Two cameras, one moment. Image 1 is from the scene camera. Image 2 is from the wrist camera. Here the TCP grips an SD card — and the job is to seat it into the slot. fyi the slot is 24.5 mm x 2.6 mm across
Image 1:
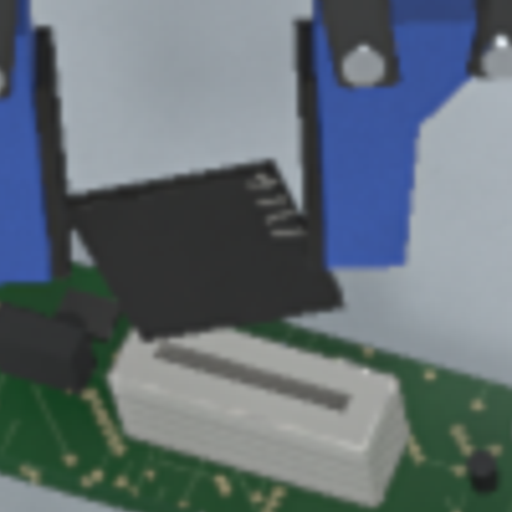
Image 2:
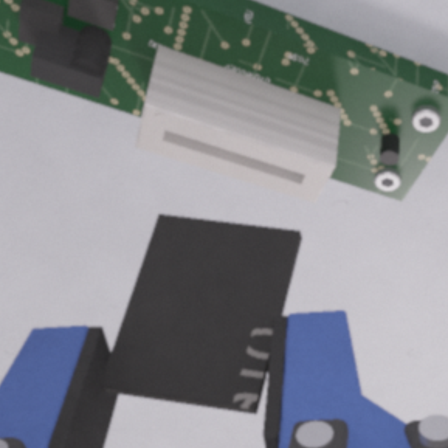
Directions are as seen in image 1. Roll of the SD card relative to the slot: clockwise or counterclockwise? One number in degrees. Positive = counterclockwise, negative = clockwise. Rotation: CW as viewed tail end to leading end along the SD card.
25.2
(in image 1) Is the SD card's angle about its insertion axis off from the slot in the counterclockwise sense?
Yes.
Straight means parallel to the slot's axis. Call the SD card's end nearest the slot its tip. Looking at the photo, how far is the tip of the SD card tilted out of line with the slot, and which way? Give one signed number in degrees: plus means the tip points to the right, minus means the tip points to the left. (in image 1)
8.0°
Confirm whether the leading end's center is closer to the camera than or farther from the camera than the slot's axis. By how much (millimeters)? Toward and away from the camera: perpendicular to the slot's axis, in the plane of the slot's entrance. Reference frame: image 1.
Closer, 0.9 mm
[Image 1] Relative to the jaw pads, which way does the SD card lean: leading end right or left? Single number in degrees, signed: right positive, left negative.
13.0
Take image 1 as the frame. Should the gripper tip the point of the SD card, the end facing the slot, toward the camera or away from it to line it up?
Toward the camera
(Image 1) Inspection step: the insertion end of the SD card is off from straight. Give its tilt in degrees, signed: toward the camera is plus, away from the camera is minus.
-2.1°
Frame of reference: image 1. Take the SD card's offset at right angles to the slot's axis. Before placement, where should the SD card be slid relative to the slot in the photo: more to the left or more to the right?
It should be slid more to the left.
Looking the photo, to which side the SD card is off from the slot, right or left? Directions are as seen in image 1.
Right
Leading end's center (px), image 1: x=243, y=319
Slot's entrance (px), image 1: x=252, y=376
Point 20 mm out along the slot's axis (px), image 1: x=228, y=285
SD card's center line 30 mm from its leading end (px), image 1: x=171, y=192
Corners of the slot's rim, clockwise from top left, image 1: x=161, y=340, x=352, y=395, x=344, y=412, x=152, y=357
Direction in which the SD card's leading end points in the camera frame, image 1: [0.11, 0.39, 0.91]
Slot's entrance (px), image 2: x=235, y=158
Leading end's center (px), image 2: x=230, y=225
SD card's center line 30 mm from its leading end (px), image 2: x=181, y=388
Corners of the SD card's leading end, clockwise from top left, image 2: x=158, y=212, x=300, y=229, x=302, y=237, x=162, y=220
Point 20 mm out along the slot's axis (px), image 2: x=219, y=252
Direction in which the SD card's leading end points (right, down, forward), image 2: [0.18, -0.90, 0.40]
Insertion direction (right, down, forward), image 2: [0.05, -0.88, 0.46]
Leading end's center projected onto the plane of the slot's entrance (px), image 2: x=240, y=161
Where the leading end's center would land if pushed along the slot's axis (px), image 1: x=259, y=381
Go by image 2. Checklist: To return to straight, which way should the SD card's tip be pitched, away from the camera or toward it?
The tip should be pitched 5.4° away from the camera.
